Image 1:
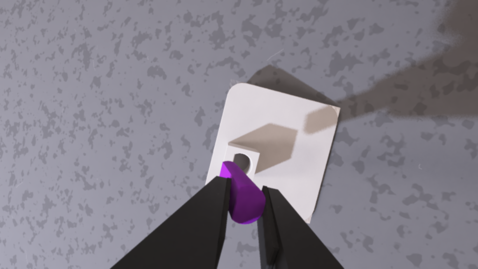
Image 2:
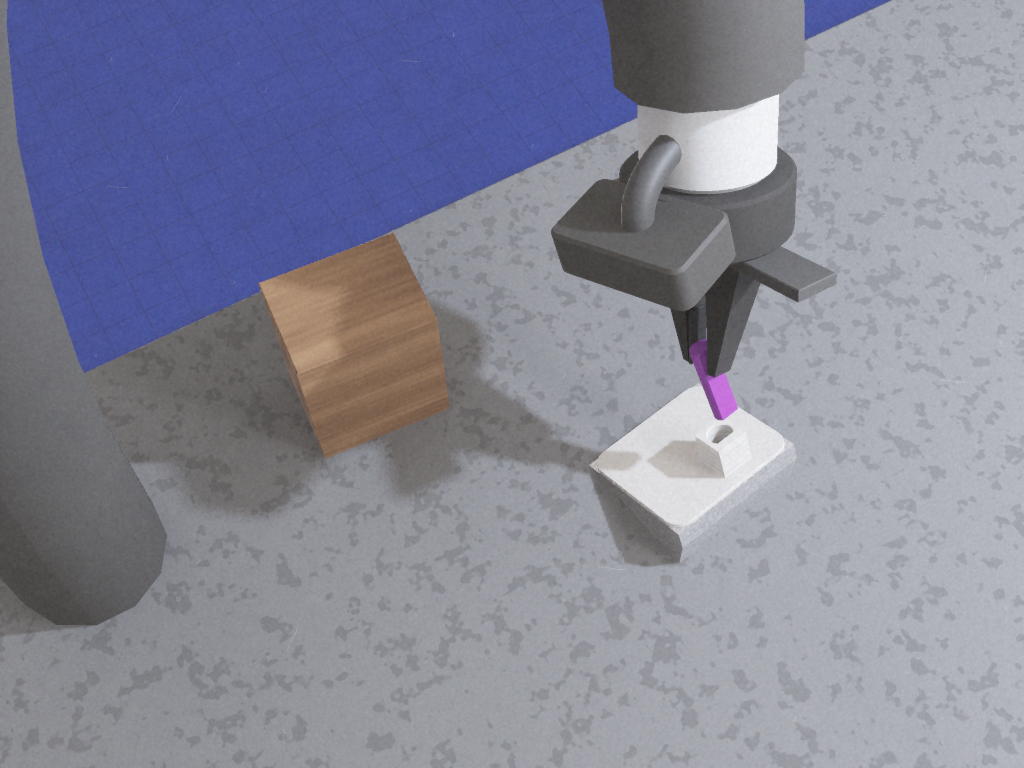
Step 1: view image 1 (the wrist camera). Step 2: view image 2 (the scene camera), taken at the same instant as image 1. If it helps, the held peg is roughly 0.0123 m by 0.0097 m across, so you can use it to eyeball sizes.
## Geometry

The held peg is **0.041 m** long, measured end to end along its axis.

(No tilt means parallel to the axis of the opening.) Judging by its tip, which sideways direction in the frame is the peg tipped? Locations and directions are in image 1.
Left
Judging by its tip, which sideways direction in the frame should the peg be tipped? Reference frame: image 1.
Right
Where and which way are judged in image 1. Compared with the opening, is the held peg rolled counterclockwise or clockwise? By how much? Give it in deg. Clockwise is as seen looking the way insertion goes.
1 degree counterclockwise
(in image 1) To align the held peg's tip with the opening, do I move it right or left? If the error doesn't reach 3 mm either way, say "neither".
Right
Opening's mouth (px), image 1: x=239, y=165
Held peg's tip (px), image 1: x=227, y=173
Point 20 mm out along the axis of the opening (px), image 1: x=241, y=173
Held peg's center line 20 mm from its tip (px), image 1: x=234, y=185
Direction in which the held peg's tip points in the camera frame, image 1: [-0.21, -0.07, 0.98]
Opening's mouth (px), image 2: x=720, y=433
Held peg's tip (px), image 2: x=726, y=412
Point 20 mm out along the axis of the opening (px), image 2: x=713, y=405
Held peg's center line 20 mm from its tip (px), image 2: x=714, y=381
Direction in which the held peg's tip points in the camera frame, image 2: [0.37, 0.76, 0.53]
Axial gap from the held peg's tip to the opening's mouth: 16.8 mm
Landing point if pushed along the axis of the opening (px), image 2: x=731, y=436
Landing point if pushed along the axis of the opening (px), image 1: x=227, y=166
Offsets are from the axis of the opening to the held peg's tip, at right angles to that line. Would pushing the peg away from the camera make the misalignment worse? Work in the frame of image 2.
No
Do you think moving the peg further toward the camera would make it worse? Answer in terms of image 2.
Yes
